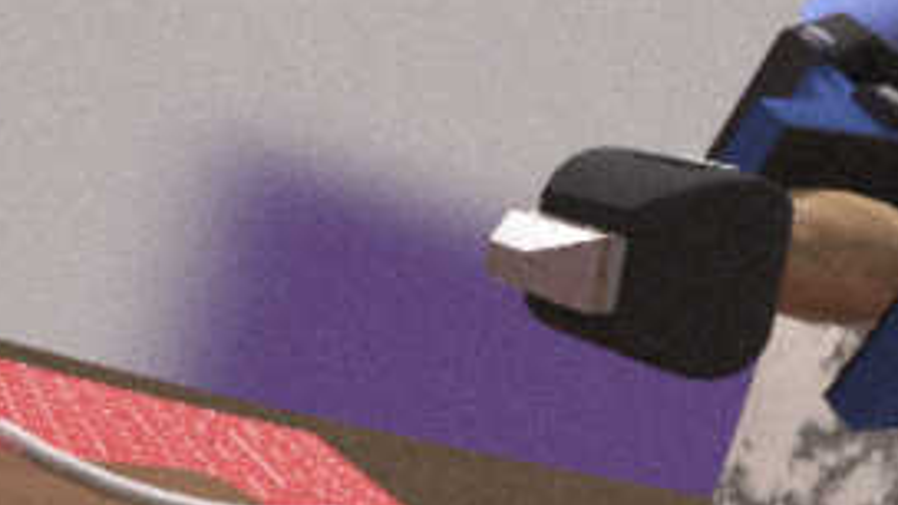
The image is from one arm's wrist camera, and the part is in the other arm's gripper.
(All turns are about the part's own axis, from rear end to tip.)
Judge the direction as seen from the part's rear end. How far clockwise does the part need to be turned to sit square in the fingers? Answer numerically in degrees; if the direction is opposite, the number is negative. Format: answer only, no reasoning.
-27
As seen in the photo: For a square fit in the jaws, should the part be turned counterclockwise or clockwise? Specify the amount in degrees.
27° clockwise
